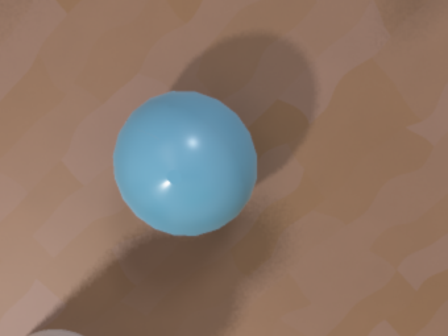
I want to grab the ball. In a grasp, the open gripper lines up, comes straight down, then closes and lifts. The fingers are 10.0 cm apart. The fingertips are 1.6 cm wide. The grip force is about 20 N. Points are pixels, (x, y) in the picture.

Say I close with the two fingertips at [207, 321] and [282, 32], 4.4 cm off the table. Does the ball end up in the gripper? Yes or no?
No
